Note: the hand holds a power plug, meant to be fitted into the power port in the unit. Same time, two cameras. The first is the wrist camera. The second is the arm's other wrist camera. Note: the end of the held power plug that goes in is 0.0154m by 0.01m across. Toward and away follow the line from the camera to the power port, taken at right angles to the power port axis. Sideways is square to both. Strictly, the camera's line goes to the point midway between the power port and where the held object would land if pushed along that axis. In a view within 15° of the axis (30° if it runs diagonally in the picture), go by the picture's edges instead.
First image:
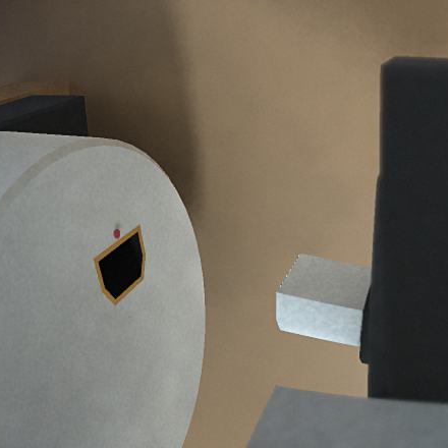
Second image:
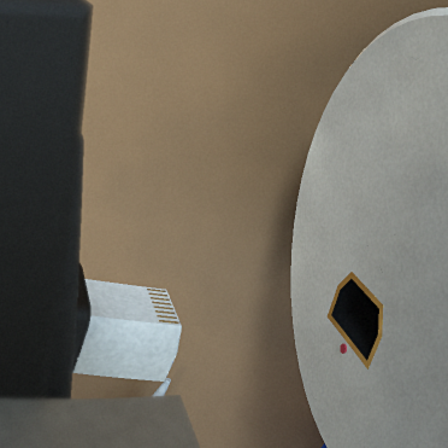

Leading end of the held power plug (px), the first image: [287, 293]
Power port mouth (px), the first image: [123, 267]
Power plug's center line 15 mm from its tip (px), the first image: [363, 309]
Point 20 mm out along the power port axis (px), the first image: [198, 280]
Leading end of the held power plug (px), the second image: [165, 330]
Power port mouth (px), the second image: [356, 315]
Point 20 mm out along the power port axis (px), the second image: [268, 324]
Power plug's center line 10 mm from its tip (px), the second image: [110, 324]
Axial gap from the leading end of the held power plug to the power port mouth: 40 mm
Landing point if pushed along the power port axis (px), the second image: [357, 315]
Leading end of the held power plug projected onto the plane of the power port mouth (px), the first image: [123, 267]
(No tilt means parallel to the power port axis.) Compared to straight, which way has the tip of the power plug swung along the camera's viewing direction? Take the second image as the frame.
Away from the camera
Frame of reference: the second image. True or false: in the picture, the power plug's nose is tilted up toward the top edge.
False
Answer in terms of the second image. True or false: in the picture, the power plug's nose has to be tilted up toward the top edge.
True
